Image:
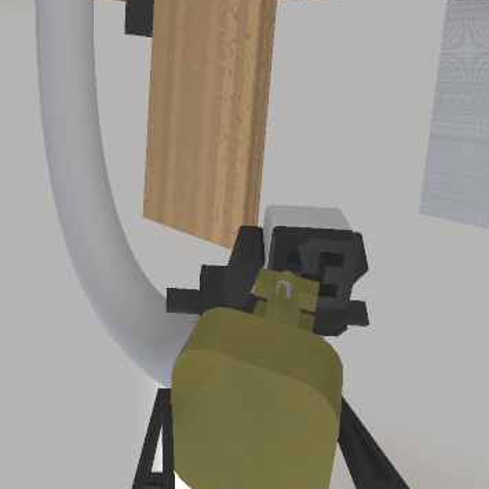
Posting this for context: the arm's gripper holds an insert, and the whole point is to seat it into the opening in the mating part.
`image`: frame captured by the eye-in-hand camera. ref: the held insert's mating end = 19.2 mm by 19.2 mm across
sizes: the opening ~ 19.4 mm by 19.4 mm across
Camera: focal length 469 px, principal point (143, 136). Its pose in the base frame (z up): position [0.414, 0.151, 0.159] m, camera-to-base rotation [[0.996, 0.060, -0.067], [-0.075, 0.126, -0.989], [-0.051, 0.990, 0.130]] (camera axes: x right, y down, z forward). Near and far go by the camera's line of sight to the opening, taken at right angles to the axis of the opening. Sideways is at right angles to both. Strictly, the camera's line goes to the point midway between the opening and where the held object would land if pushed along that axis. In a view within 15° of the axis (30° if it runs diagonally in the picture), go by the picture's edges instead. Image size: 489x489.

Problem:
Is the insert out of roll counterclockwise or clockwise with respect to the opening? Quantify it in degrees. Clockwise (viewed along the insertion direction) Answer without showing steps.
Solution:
counterclockwise, 1°
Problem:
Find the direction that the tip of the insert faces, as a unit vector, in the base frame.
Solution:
[0.35, -0.92, -0.15]
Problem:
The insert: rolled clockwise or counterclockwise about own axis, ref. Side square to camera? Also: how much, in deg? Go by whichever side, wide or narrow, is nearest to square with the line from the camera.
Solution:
counterclockwise, 7°
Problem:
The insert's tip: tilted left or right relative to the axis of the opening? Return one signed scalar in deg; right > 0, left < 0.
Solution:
17
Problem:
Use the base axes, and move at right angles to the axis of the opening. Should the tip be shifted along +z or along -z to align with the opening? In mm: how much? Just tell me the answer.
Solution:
-z, 2.6 mm
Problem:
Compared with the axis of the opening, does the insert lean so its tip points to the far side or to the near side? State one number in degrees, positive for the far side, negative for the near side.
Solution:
13
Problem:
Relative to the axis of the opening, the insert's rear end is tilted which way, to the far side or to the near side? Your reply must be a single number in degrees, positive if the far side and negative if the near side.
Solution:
-13
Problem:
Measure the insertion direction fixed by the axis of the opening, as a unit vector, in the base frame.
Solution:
[0.00, -0.97, -0.25]
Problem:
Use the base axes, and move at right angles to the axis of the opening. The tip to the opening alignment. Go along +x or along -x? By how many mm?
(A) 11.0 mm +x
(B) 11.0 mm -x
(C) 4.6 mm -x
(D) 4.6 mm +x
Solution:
A
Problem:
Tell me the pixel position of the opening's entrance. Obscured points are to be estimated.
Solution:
(313, 274)
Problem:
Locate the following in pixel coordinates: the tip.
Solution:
(286, 298)
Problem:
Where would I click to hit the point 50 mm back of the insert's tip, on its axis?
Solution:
(255, 407)
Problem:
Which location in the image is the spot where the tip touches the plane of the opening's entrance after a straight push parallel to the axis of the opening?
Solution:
(280, 277)
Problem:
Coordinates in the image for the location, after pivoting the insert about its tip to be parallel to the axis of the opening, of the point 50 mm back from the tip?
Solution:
(327, 439)
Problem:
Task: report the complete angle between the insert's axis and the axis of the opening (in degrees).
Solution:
21°
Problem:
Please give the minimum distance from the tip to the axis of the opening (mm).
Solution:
11.3 mm
